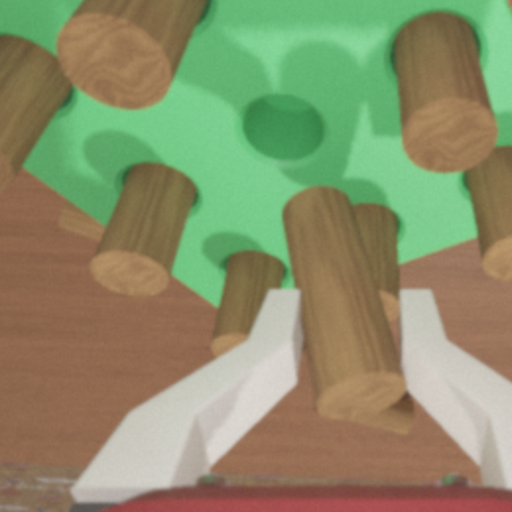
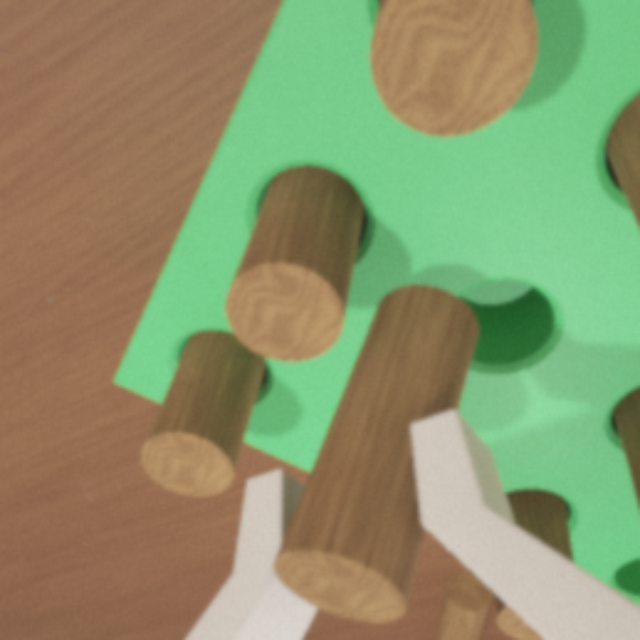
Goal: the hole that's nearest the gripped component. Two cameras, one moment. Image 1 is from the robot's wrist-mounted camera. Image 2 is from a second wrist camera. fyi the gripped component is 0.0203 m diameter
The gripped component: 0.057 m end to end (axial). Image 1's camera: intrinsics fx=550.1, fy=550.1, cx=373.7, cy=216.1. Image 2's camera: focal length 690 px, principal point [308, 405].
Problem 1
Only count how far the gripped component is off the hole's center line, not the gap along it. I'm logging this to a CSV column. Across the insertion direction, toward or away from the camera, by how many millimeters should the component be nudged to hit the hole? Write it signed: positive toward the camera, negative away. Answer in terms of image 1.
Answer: 15.4
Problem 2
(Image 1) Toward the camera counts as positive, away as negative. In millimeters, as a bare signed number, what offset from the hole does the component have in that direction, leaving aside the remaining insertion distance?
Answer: -15.4
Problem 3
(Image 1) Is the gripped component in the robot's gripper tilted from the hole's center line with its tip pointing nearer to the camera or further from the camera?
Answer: Further
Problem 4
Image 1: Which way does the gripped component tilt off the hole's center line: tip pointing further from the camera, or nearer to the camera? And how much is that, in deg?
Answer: 3° further
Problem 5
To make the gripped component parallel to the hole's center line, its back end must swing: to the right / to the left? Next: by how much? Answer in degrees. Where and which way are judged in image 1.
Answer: 13° left
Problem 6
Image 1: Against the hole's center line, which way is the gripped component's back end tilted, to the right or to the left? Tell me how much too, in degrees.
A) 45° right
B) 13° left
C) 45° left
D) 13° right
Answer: D
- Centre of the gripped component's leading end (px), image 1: [316, 212]
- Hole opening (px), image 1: [282, 133]
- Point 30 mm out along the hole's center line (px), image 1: [270, 210]
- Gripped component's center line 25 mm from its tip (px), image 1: [333, 280]
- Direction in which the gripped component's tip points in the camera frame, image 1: [-0.24, -0.71, 0.67]
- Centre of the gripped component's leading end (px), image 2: [425, 325]
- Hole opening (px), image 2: [500, 328]
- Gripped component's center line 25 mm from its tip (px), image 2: [393, 421]
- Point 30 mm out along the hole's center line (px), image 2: [509, 426]
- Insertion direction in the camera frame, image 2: [0.14, -0.68, 0.72]
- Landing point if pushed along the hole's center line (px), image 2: [426, 285]
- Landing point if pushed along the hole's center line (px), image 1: [319, 178]
